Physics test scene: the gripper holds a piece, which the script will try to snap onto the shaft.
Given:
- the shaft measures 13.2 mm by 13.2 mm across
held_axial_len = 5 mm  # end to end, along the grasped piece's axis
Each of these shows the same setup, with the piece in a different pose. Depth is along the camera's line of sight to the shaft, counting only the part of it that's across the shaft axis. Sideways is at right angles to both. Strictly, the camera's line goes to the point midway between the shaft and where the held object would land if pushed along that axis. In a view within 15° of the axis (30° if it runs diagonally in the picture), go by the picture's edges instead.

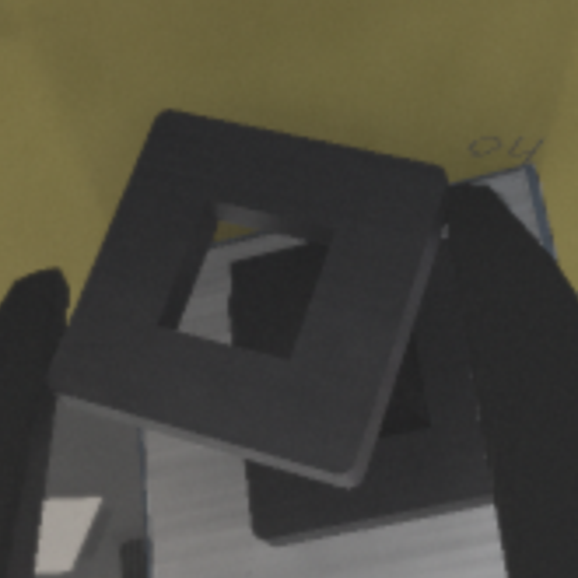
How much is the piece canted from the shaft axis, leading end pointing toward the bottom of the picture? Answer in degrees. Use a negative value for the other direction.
1
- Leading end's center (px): (259, 296)
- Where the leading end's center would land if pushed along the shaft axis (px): (268, 306)

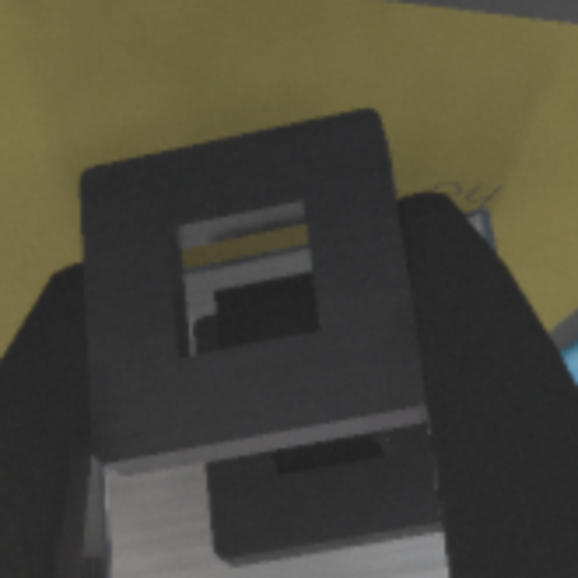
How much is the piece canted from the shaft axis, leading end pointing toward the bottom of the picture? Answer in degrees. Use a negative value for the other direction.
0
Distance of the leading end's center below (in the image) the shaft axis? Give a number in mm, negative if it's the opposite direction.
0.0
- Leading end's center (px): (253, 297)
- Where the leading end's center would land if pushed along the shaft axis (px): (276, 333)

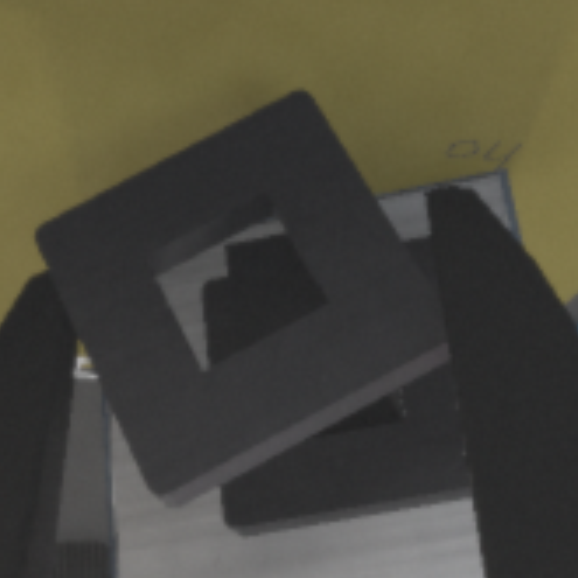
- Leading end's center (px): (244, 299)
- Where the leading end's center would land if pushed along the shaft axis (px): (251, 310)

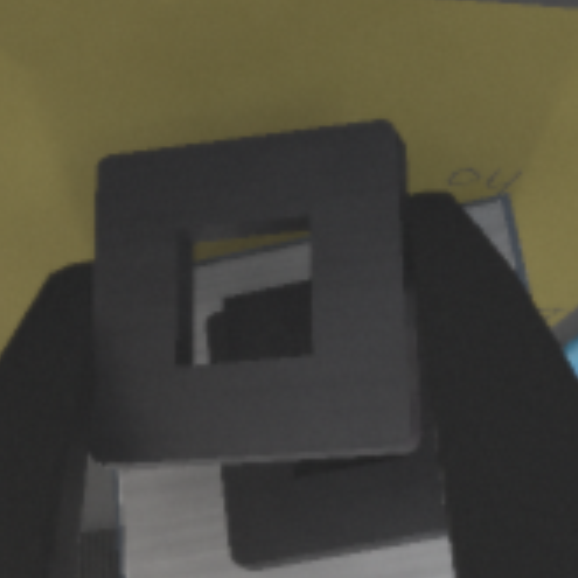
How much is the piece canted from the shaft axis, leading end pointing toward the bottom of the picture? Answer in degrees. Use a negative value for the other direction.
-6
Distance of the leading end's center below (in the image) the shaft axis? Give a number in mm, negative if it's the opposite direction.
-3.0
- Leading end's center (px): (259, 302)
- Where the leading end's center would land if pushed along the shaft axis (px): (270, 316)

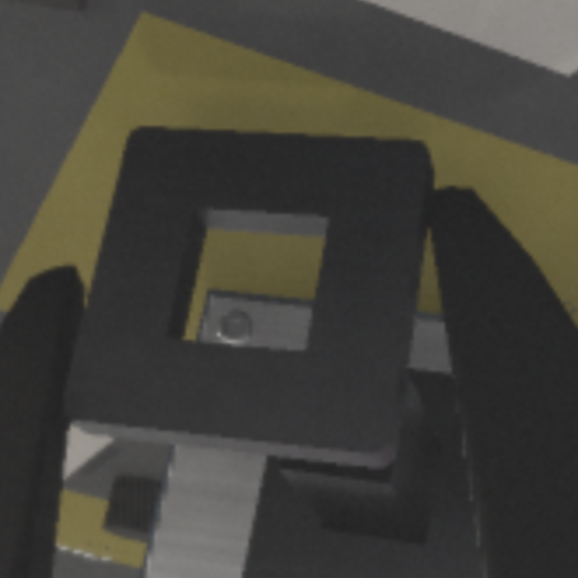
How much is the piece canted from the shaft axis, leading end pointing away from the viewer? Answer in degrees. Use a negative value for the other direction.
0
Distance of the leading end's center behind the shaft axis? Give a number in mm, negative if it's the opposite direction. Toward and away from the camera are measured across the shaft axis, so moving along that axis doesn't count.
7.9
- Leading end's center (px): (259, 296)
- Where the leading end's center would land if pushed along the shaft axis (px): (305, 369)
